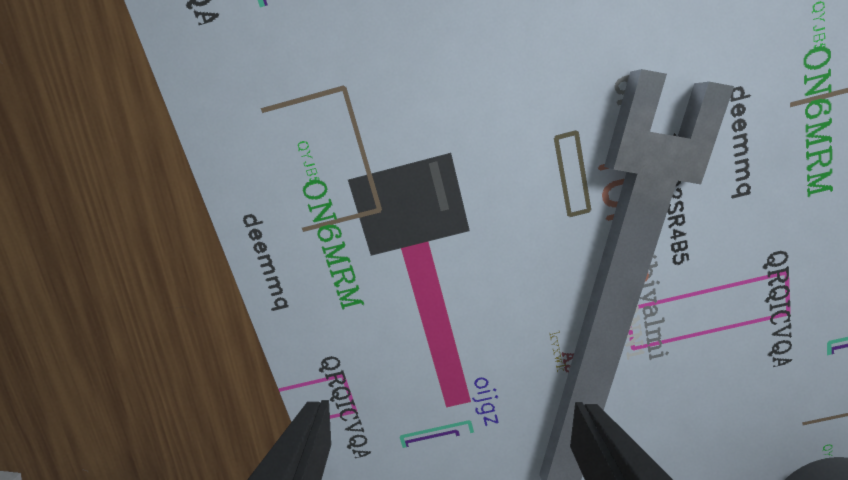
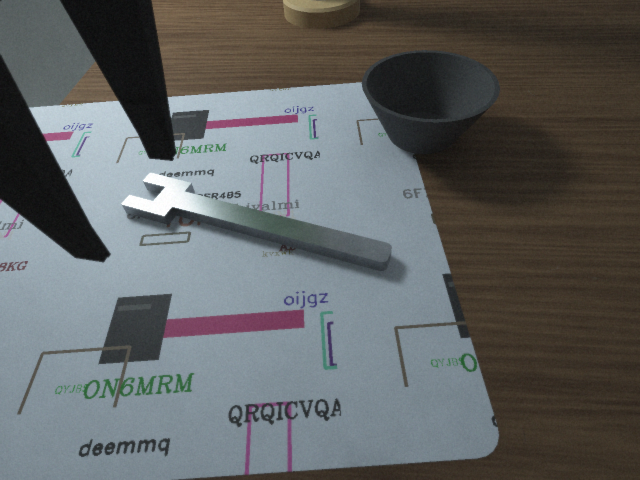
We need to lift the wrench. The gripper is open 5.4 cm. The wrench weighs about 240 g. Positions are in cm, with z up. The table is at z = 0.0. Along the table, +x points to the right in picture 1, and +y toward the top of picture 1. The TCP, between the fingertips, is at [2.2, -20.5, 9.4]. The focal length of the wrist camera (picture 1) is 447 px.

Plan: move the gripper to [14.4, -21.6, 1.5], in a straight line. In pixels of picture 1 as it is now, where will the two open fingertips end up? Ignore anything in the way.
[676, 314] and [811, 316]

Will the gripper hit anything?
No

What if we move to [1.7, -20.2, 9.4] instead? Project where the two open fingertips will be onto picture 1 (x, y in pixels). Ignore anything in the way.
[307, 408] and [551, 410]

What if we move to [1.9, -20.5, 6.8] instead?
[339, 360] and [532, 361]
